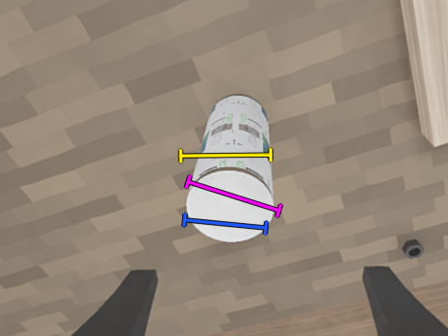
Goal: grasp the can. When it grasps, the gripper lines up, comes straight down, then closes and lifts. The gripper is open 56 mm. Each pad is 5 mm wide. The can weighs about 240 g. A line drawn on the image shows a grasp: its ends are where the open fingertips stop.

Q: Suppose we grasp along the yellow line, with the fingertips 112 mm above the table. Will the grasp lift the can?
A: No
